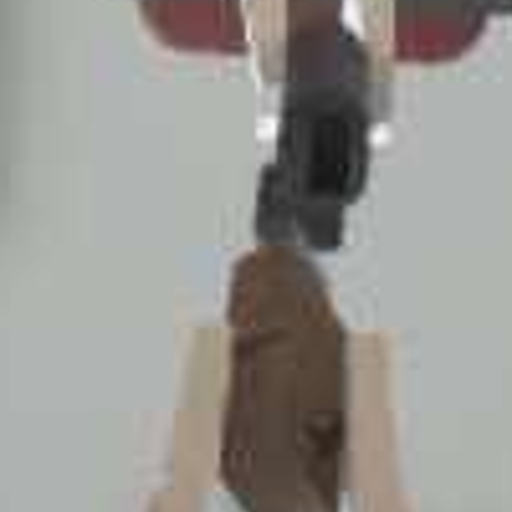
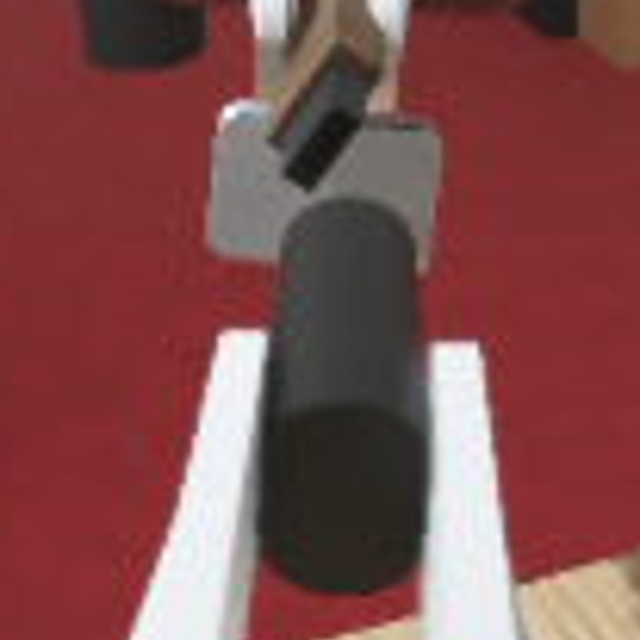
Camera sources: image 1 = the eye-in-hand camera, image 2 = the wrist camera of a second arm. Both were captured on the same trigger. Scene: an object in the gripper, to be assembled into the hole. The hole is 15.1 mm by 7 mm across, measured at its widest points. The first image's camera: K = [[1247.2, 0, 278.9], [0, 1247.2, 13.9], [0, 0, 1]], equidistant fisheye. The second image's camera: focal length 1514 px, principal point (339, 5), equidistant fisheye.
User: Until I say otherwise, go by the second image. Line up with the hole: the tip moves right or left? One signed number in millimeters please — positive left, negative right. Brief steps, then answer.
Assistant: Tip at (322, 149), hole at (356, 280)
Gap along the axis ≈ 25.4 mm
Pushed straight in, it lands at (317, 228)
Its miss has a component of 40.1 px left
Scale that way ≈ 8.24 px/mm
Offset = 40.1 / 8.24 = 4.9 mm
Answer: -4.9

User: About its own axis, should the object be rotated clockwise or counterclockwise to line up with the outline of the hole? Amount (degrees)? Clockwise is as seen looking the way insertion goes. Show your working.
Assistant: Across its tip, its midline runs from (307, 140) to (337, 159)
Matched to the hole, that would run from (304, 149) to (340, 150)
So it's rolled about 31° counterclockwise
Answer: Clockwise, 31°

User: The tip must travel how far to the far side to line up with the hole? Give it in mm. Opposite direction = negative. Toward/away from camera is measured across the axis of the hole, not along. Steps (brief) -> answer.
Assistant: Tip at (322, 149), hole at (356, 280)
Gap along the axis ≈ 25.4 mm
Pushed straight in, it lands at (317, 228)
Its miss has a component of 50.9 px to the near side
Scale that way ≈ 7.37 px/mm
Offset = 50.9 / 7.37 = 6.9 mm
Answer: 6.9

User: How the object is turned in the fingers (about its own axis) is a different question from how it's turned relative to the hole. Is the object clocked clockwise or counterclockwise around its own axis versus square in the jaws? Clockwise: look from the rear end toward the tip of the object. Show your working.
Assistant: Across its tip, its midline runs from (307, 140) to (337, 159)
Square in the fingers, that would run from (304, 149) to (340, 150)
So it's rolled about 31° counterclockwise
Answer: Counterclockwise
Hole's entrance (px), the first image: (329, 154)
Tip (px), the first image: (295, 251)
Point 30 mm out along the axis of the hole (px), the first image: (330, 225)
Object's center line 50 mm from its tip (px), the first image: (285, 426)
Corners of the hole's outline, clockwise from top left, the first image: (312, 113), (352, 115), (347, 195), (307, 193)
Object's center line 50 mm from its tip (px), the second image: (328, 37)
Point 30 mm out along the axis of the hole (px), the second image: (356, 184)
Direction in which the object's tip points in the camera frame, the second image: [-0.01, 0.29, -0.96]
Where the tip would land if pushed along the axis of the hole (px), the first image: (299, 189)
